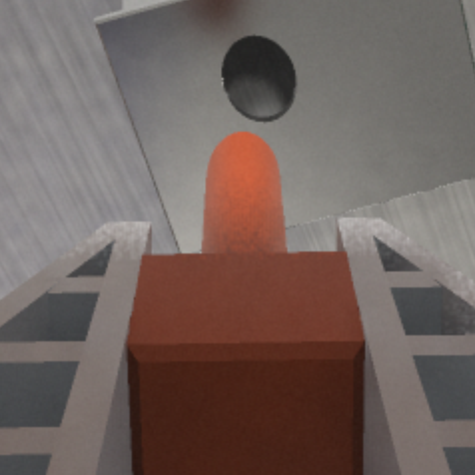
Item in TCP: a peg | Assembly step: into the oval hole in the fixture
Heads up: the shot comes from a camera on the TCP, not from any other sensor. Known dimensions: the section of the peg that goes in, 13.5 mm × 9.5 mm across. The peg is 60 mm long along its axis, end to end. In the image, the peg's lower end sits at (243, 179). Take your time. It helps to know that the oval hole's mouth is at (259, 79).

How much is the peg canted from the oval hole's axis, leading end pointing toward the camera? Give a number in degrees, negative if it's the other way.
-12

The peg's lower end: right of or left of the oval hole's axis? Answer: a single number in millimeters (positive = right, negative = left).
-4

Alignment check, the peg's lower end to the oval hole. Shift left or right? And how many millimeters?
Right, 4 mm

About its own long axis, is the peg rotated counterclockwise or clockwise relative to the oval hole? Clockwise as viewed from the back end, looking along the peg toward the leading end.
Clockwise

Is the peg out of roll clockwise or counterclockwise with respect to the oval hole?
Clockwise

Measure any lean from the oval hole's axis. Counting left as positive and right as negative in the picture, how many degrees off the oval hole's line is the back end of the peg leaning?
2°

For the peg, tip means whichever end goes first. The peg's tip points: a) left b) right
b

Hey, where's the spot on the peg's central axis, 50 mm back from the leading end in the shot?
(246, 389)

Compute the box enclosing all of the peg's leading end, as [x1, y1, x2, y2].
[210, 134, 275, 223]

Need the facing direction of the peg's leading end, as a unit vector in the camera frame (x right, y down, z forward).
[-0.01, -0.27, 0.96]

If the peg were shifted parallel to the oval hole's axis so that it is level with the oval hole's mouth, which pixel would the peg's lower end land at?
(230, 84)
